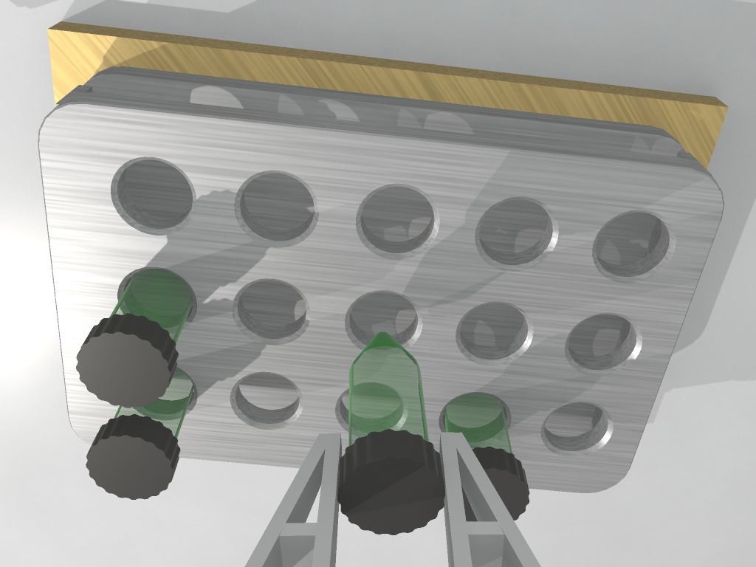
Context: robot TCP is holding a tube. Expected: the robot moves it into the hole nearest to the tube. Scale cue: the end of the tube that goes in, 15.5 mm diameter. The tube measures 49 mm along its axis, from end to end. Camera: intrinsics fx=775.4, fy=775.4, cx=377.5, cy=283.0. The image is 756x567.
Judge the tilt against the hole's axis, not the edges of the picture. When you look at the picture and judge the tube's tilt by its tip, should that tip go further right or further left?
The tip should go further right.
